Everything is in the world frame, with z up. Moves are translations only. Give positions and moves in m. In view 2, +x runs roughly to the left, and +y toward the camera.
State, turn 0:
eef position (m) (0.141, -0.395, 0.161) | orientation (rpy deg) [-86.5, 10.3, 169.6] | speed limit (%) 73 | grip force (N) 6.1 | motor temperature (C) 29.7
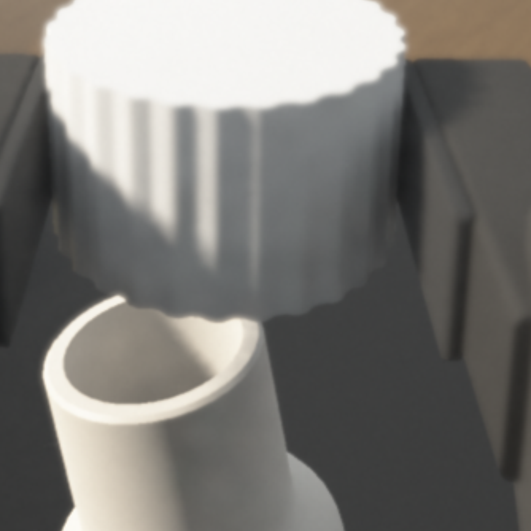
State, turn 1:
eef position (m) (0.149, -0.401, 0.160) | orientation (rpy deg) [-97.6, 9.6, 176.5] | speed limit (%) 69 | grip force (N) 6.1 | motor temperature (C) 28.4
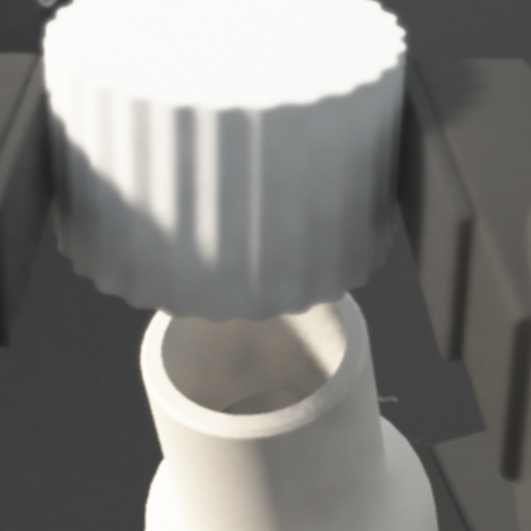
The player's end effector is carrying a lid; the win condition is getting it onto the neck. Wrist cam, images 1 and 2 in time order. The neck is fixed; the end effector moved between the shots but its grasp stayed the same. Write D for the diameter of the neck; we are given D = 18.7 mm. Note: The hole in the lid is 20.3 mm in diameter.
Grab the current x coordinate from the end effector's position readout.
0.149 m
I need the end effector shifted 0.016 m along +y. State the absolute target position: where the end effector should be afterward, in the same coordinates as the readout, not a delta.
(0.149, -0.385, 0.160)
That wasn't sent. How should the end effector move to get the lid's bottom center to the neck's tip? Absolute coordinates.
(0.149, -0.401, 0.147)
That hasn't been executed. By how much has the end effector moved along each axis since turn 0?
(0.008, -0.006, -0.001)
